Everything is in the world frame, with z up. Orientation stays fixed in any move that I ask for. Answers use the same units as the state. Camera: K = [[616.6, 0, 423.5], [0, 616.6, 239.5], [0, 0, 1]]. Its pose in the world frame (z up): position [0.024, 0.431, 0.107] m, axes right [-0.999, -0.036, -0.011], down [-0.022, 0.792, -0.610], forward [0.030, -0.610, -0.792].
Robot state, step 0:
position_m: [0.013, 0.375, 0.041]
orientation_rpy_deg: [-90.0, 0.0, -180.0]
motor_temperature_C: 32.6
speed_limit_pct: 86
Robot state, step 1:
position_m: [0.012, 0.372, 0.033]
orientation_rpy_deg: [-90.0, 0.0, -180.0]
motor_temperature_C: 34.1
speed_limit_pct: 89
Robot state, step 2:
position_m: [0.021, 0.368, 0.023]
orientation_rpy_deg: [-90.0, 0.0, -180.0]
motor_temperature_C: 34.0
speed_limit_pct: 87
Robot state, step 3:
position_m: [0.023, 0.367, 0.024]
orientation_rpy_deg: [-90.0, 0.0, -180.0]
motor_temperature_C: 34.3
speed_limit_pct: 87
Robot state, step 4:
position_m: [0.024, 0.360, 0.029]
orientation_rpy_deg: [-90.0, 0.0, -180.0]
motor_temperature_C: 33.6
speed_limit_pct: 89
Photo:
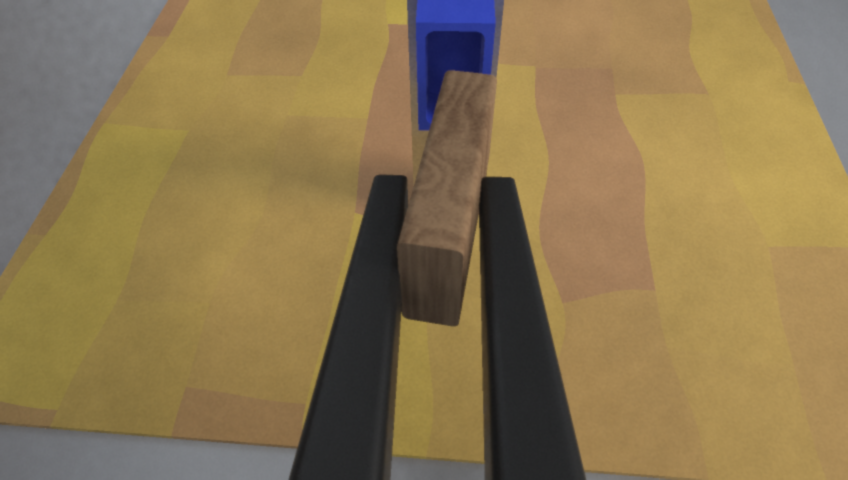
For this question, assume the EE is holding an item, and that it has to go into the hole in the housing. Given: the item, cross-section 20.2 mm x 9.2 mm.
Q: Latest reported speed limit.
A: 89%
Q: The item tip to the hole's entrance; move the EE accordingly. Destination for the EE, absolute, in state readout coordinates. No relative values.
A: [0.027, 0.355, 0.033]
